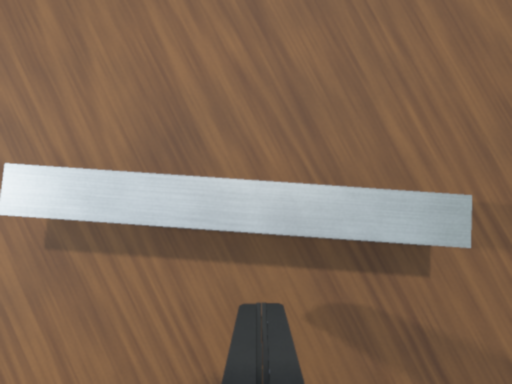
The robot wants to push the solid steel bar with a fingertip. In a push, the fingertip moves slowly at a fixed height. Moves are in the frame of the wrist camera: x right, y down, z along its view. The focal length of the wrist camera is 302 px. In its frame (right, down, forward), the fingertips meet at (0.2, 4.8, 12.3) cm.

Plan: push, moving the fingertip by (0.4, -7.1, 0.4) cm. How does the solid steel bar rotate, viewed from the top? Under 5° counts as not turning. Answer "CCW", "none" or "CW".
CCW

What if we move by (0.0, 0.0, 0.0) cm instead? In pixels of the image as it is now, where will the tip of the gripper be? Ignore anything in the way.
(261, 309)

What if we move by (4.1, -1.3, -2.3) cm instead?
(388, 296)
